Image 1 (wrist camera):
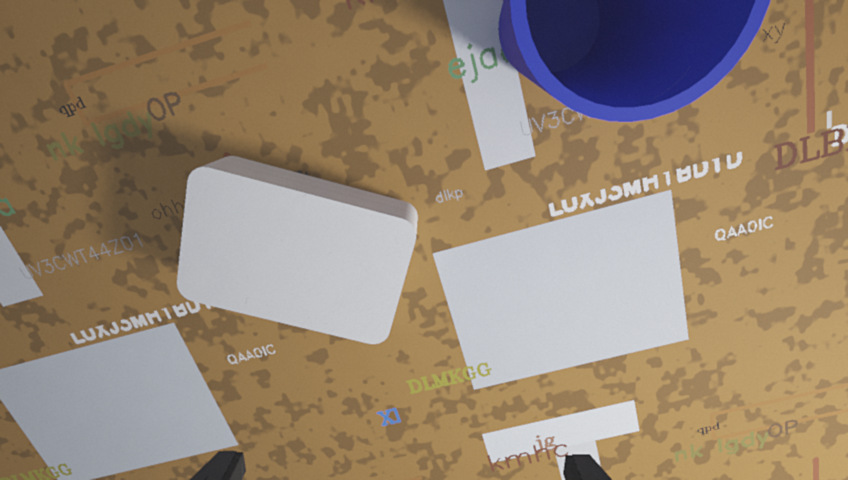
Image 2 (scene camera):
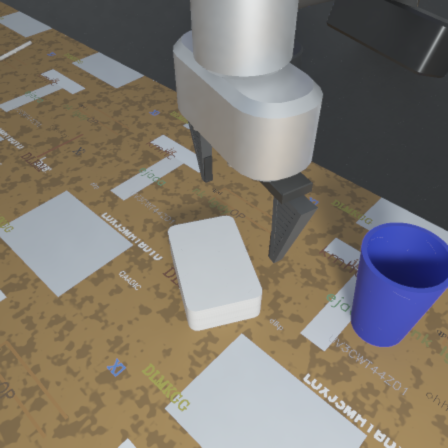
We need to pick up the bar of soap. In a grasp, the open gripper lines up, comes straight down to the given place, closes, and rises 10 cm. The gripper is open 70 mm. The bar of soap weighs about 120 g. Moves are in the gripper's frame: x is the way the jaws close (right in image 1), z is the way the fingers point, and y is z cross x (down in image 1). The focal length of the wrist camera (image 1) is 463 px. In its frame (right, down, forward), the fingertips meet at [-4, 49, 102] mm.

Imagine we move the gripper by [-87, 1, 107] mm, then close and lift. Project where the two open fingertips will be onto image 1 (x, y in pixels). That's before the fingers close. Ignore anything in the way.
[138, 269] and [296, 270]

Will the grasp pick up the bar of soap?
No

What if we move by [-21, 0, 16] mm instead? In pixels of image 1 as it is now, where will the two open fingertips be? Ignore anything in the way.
[187, 409] and [462, 411]

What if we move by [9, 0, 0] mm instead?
[285, 460] and [603, 463]

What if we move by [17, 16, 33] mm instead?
[349, 415] and [583, 417]
